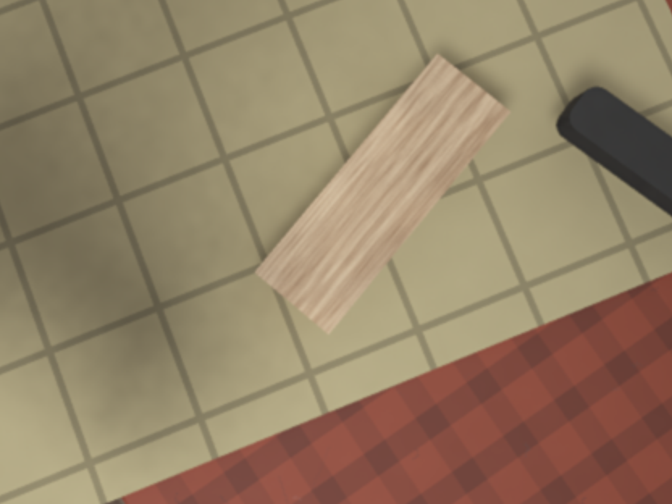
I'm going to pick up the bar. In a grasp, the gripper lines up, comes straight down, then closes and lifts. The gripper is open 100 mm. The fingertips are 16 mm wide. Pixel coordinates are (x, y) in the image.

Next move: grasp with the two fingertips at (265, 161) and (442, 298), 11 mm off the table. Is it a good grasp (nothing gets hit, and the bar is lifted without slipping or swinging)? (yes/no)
yes
